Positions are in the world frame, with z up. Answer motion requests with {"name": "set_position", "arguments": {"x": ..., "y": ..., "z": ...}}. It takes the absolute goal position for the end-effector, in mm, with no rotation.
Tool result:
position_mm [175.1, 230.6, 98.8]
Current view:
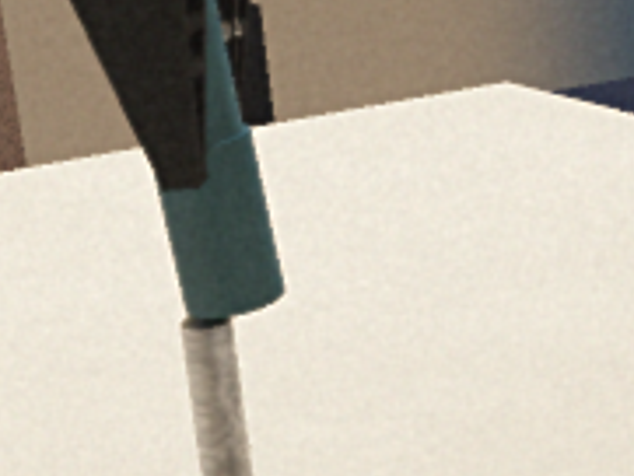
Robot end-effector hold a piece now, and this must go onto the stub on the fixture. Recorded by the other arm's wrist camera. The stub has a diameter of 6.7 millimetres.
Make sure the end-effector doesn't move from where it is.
{"name": "set_position", "arguments": {"x": 175.1, "y": 230.6, "z": 98.8}}
